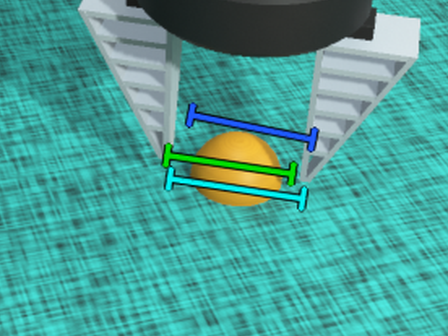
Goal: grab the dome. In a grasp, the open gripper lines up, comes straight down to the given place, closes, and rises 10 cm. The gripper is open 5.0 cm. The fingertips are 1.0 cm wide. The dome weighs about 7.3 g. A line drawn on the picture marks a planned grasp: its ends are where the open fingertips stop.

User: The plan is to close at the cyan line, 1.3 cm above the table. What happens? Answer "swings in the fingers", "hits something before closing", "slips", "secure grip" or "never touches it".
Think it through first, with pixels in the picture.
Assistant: Open fingertips: (169, 178) and (302, 198)
Way in: clear.
Between the pads: nothing. They close 0.7 cm to the side of it.
Answer: never touches it
